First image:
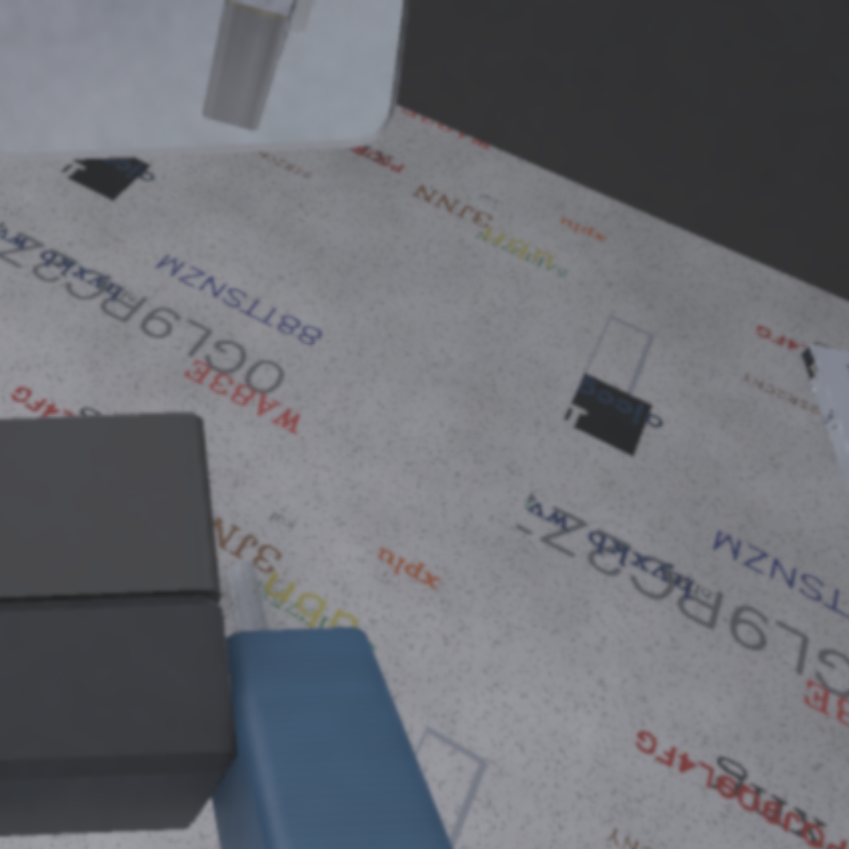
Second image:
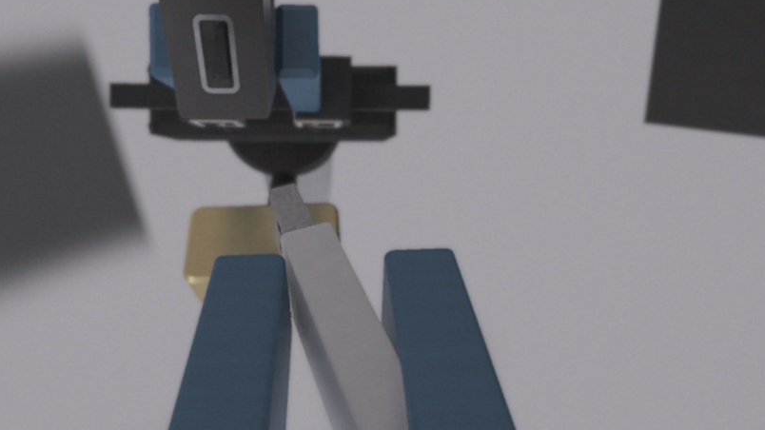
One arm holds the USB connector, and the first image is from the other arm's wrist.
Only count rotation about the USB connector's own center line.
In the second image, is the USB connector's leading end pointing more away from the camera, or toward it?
Away

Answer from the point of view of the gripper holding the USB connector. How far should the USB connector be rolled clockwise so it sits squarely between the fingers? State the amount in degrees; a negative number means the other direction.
-1.9

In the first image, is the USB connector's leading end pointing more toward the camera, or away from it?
Toward
